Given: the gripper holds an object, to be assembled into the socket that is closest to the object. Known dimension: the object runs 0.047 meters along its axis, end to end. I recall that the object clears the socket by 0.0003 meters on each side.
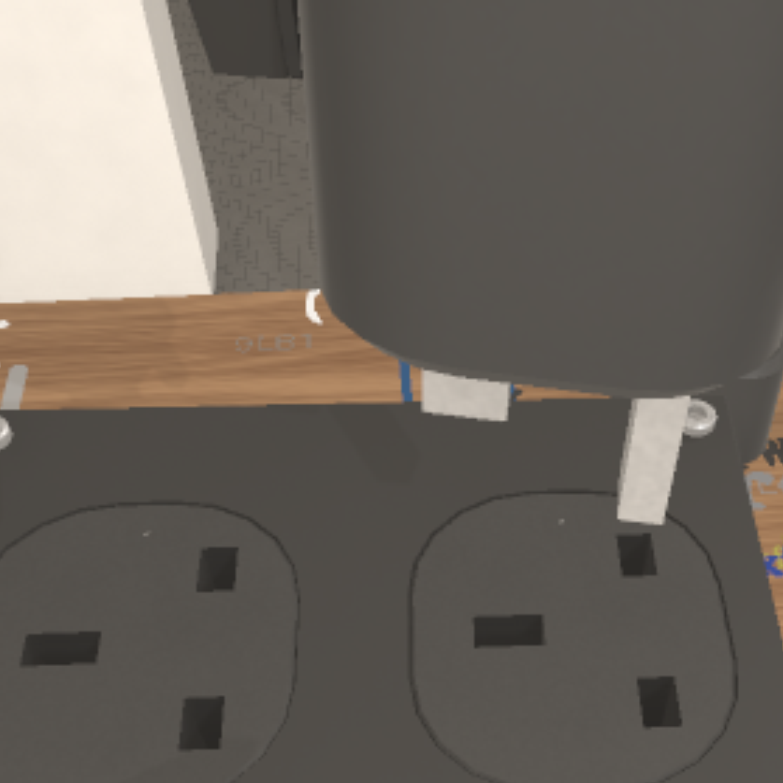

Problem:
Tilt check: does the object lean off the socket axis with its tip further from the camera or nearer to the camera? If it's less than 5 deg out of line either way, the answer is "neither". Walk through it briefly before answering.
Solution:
If it were straight, the object would be seen about 46° from end-on
It's seen about 55° from end-on
Its back end leans 55 - 46 = 9° further from the camera, so its tip points nearer to the camera
=> Nearer
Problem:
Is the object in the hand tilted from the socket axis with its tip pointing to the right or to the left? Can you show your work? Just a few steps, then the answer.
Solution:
Tip at [544, 417]
30 mm back along its center line: [577, 85]
If it were straight, that would be at [560, 113]
The difference has a component of 14.3 px to the right
At about 13.53 px/mm, that's 14.3 / 13.53 = 1.1 mm
Its back end leans asin(1.1 / 30) = 2° that way, so its tip points to the left
=> Left
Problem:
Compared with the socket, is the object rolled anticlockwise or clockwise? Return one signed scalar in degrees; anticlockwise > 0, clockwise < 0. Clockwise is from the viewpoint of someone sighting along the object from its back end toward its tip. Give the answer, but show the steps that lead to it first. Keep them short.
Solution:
Across its tip, its midline runs from [424, 402] to [662, 432]
Matched to the socket, that would run from [423, 414] to [661, 420]
So it's rolled about 9° clockwise
=> -9
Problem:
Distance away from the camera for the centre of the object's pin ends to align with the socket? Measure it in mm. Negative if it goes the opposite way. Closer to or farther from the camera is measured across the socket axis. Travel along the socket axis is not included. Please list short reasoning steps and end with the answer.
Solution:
Tip at [544, 417], socket at [570, 628]
Gap along the axis ≈ 33.9 mm
Pushed straight in, it lands at [533, 621]
Its miss has a component of 4.0 px further from the camera
Scale that way ≈ 6.69 px/mm
Offset = 4.0 / 6.69 = 0.6 mm
=> -0.6
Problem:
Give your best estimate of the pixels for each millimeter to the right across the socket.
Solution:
8.2
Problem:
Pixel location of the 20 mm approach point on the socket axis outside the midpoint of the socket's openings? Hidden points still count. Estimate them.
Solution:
[581, 520]
